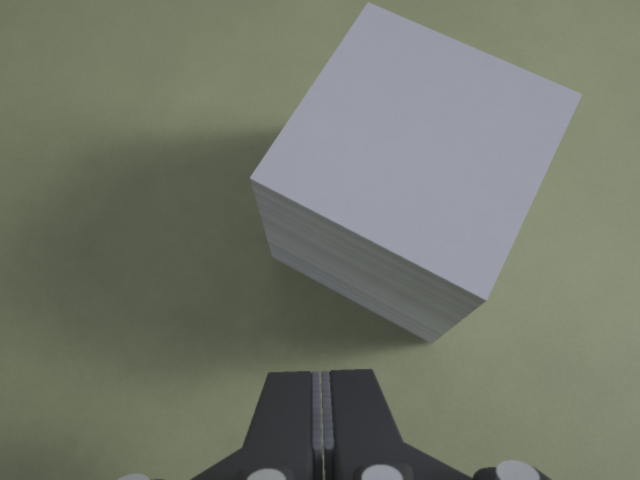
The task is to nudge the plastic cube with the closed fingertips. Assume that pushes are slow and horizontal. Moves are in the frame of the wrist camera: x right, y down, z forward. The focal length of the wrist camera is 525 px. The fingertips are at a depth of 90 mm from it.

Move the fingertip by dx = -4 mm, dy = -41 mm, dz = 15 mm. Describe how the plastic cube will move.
It slides, and turns clockwise by about 30° (seen from above).
